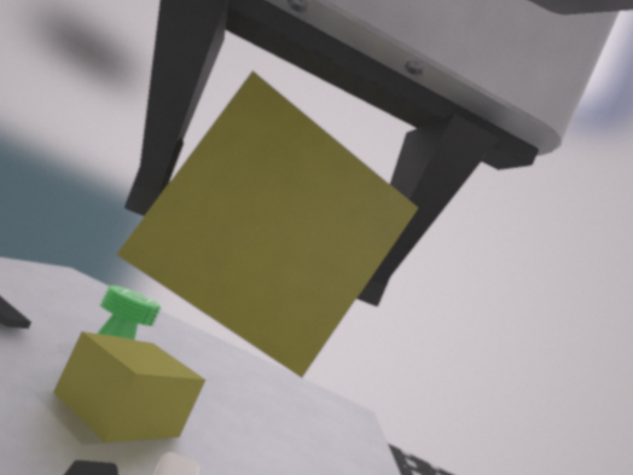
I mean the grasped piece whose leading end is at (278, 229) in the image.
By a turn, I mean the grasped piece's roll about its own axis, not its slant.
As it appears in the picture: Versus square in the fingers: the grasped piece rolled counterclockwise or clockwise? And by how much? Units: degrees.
clockwise, 14 deg
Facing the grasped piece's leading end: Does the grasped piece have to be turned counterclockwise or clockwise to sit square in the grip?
counterclockwise
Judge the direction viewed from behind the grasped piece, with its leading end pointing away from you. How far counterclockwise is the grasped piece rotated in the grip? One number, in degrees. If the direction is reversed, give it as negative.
14
